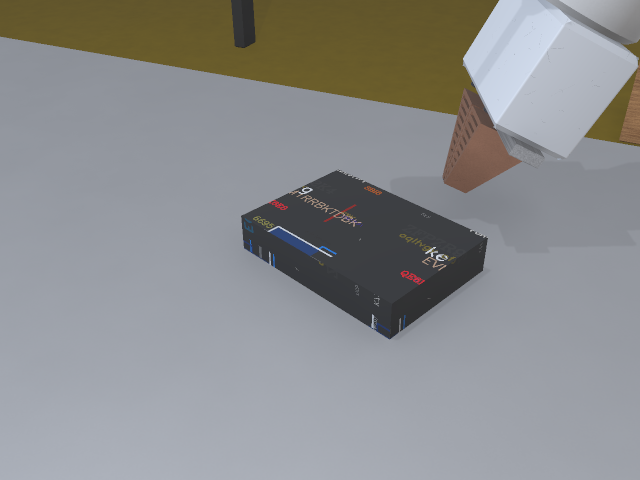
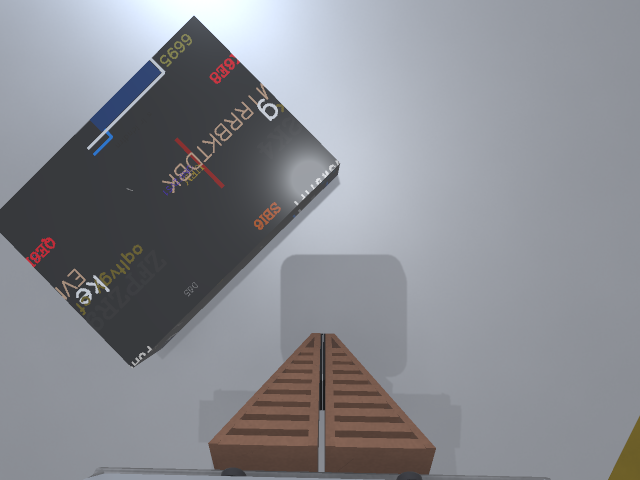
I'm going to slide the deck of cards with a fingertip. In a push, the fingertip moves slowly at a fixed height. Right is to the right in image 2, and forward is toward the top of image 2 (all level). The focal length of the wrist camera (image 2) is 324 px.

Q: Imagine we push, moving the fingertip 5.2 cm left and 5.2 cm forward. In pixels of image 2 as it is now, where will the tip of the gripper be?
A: [174, 198]

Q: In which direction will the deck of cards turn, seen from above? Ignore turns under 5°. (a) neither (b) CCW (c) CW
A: a

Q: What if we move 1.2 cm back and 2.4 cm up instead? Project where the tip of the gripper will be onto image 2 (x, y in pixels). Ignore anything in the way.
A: [322, 420]
